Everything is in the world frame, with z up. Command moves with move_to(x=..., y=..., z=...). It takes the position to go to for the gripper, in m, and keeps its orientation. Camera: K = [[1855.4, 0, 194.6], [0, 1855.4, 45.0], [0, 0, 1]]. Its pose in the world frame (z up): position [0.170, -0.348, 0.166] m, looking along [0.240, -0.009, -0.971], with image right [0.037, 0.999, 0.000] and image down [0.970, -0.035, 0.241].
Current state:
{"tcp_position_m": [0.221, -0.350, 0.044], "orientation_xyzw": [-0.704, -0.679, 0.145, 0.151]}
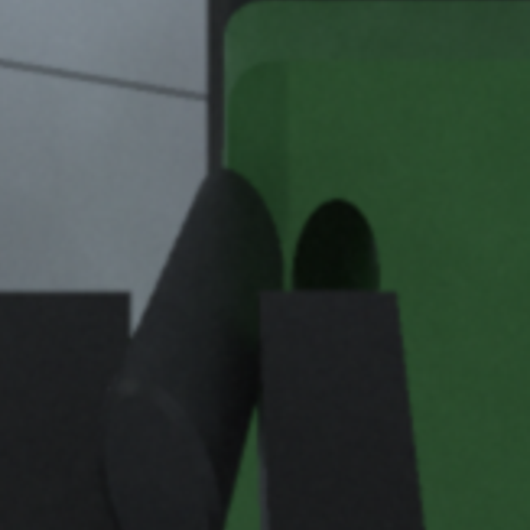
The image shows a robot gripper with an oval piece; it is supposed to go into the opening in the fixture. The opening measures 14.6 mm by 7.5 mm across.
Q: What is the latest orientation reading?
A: [-0.704, -0.679, 0.145, 0.151]

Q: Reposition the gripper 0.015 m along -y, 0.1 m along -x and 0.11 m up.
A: move_to(x=0.121, y=-0.365, z=0.154)

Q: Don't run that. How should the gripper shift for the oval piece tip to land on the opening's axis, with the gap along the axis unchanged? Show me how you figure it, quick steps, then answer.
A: Now at [0.221, -0.350, 0.044]
Move by [0.005, 0.008, 0.000]
x: 0.221 + 0.005 = 0.226
y: -0.350 + 0.008 = -0.342
z: 0.044 + 0.000 = 0.044
=> move_to(x=0.226, y=-0.342, z=0.044)
